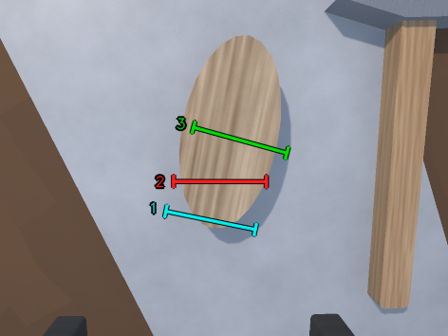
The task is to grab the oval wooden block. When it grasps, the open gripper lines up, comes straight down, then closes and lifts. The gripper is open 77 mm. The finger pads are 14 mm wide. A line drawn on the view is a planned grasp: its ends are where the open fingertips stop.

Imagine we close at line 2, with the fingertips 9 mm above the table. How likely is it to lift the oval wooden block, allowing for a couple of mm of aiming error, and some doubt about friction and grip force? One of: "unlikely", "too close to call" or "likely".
likely
